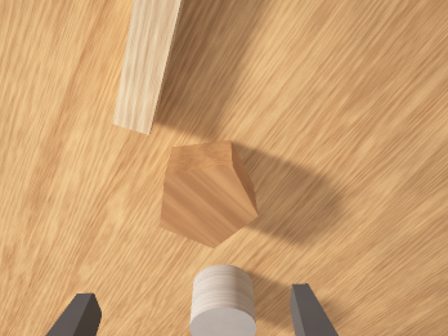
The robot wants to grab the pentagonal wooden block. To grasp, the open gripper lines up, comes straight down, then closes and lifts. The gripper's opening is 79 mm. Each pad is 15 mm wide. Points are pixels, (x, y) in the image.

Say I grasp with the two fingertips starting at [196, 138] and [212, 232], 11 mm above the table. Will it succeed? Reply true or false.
true
